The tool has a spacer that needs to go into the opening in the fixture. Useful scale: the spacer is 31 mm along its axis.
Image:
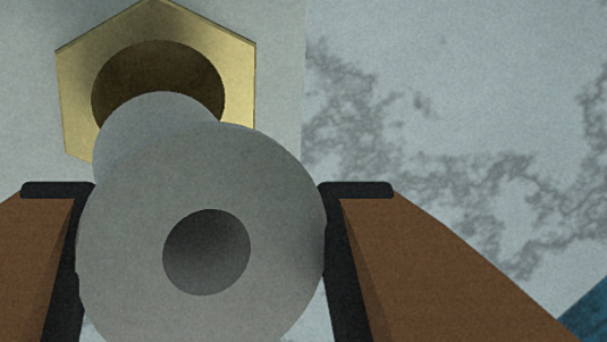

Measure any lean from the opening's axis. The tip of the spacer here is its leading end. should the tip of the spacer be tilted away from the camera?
no

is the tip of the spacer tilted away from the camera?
yes

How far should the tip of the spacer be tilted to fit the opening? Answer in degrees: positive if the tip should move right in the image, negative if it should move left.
+9°

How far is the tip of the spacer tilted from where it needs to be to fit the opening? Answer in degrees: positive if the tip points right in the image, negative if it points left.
-9°

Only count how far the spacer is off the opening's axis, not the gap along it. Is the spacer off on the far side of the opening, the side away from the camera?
Yes

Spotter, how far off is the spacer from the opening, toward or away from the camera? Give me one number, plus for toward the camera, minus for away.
-4 mm

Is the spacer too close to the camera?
No.
